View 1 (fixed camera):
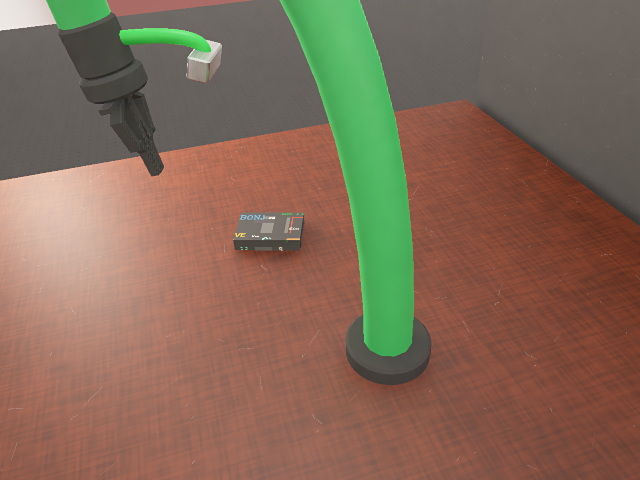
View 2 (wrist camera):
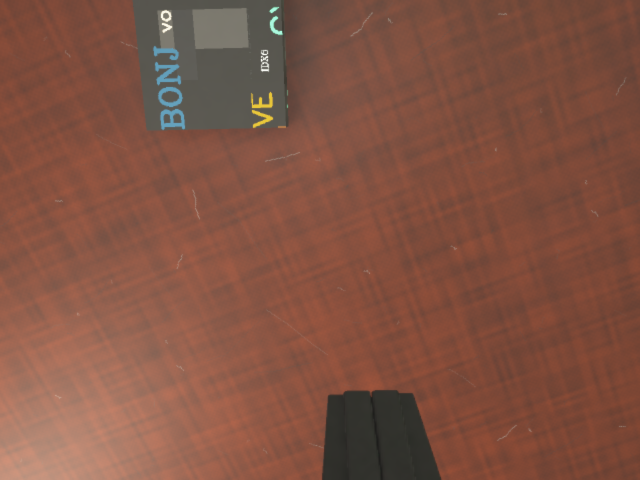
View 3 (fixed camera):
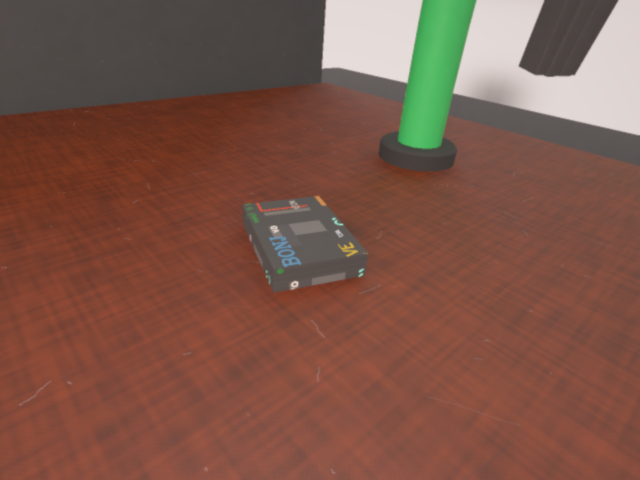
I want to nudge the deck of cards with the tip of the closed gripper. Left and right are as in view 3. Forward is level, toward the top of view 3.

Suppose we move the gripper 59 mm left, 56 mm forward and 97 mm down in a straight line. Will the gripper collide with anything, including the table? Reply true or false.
false
